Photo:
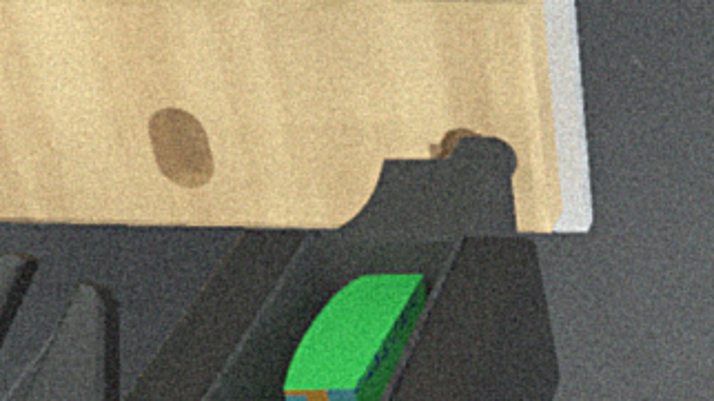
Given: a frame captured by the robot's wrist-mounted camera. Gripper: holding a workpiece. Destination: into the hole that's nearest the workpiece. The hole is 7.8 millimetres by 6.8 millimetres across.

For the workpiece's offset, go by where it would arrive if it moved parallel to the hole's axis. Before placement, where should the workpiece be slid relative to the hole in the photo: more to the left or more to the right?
It should be slid more to the left.
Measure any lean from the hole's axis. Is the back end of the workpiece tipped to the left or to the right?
right
